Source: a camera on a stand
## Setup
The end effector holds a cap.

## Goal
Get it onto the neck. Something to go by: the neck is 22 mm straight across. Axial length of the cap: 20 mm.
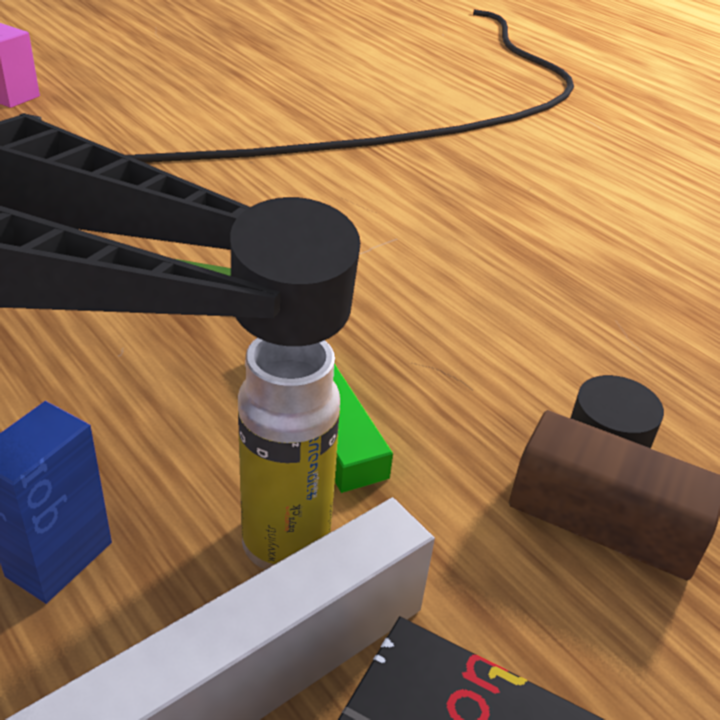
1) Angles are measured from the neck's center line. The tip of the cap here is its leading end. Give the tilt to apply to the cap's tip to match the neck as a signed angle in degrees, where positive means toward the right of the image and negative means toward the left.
+2°

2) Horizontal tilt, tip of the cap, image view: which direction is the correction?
Right

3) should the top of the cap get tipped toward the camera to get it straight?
no

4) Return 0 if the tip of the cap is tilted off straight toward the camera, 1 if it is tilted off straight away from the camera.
1
